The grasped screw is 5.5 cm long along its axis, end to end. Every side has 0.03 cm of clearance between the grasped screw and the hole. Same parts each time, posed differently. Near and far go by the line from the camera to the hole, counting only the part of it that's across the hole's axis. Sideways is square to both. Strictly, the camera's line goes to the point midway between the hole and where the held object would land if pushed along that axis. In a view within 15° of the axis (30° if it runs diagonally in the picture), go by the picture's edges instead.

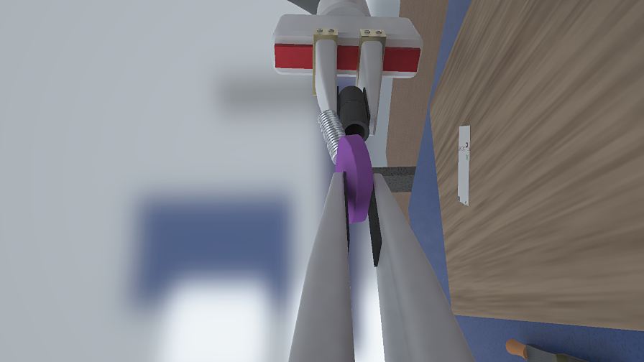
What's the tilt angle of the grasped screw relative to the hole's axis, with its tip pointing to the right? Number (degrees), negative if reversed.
-14
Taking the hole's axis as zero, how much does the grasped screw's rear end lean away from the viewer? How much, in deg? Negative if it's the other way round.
+12
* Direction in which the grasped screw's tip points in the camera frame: [-0.23, -0.73, 0.64]

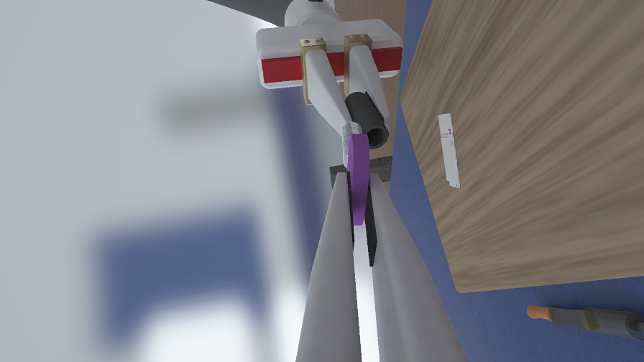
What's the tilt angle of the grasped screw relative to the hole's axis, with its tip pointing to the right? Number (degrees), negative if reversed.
+10
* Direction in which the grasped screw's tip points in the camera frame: [0.02, -0.62, 0.79]

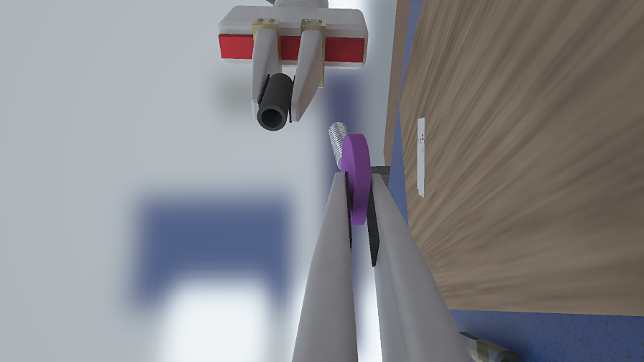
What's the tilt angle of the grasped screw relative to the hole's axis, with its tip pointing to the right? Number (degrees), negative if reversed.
-8
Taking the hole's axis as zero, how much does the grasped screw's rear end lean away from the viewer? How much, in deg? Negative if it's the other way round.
-1
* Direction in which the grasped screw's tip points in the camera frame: [-0.12, -0.61, 0.78]

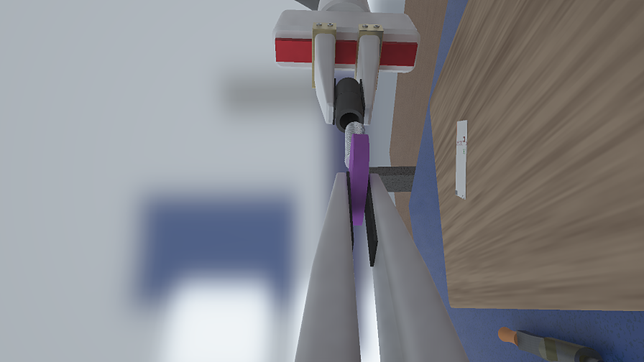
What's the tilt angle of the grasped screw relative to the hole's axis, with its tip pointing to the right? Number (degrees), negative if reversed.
+1
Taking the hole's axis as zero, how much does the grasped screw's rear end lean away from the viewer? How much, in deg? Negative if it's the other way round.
0
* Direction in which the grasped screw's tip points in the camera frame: [0.06, -0.61, 0.79]

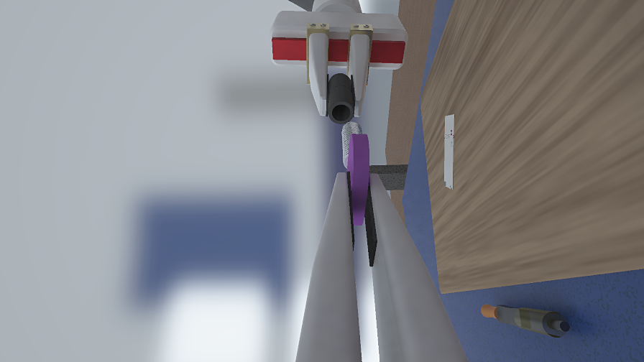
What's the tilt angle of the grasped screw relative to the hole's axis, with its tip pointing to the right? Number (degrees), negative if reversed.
0
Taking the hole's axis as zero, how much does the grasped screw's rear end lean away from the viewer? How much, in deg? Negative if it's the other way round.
0
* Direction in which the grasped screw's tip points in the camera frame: [0.02, -0.62, 0.79]

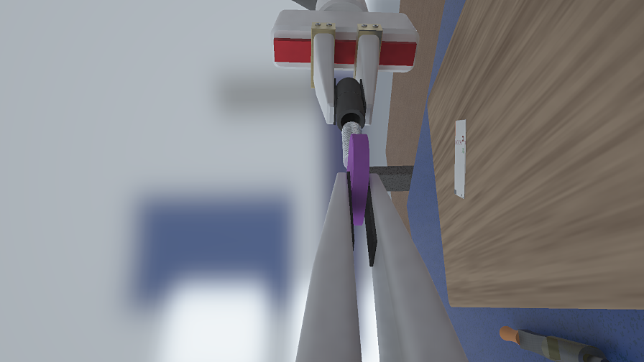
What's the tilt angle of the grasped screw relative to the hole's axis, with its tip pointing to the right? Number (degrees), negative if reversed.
0
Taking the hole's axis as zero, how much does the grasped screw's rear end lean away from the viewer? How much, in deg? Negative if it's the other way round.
0
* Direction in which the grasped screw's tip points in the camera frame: [0.02, -0.62, 0.79]

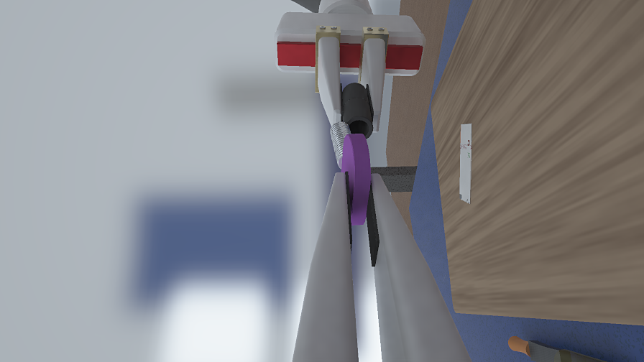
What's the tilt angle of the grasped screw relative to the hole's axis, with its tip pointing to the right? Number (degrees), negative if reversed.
-7
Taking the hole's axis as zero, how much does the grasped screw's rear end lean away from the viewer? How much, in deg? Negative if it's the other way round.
+1
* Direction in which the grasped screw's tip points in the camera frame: [-0.10, -0.61, 0.78]

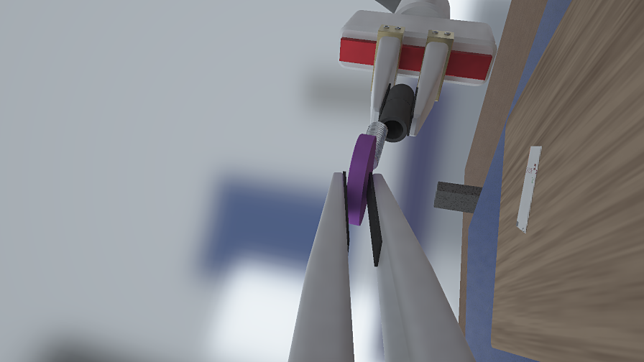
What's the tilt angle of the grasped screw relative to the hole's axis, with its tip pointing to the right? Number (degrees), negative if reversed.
0
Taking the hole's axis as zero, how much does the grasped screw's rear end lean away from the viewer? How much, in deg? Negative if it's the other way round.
+2
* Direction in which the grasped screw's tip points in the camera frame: [0.29, -0.61, 0.74]
